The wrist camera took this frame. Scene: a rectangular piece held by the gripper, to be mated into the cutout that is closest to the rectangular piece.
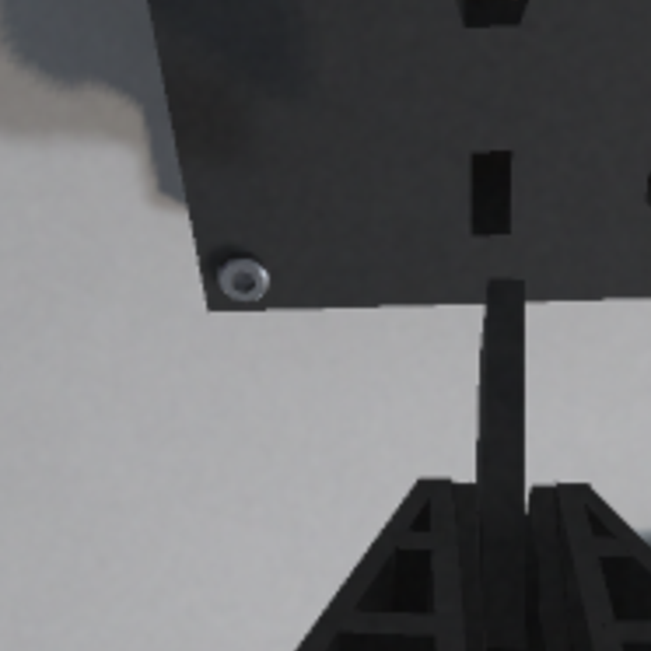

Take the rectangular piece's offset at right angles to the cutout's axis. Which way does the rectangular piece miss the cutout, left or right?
right
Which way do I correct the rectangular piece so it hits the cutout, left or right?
left
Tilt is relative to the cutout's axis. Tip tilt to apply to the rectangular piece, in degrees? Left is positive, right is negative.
+2°
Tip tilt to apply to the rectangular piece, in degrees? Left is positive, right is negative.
+2°
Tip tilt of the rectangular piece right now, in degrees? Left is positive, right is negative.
-2°
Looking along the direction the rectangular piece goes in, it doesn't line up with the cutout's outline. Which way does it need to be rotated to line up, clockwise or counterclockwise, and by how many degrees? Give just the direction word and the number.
counterclockwise 5
